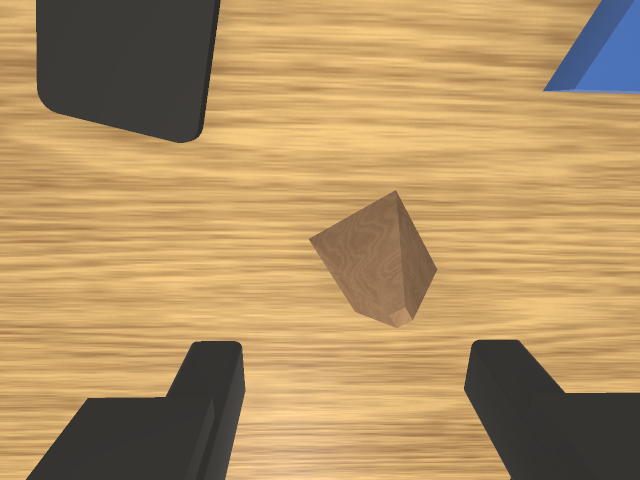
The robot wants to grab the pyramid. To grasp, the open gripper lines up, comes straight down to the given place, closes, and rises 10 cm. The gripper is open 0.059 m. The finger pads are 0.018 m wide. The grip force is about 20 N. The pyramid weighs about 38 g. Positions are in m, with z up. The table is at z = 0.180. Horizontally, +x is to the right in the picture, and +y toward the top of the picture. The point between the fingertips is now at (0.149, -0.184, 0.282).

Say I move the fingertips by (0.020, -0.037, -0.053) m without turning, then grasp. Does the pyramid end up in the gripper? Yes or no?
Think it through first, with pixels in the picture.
Open fingertips: (318, 352) and (451, 351)
Their height above the table: 0.048 m
Way in: clear.
Between the pads: nothing. They close 0.006 m to the side of it.
Answer: No
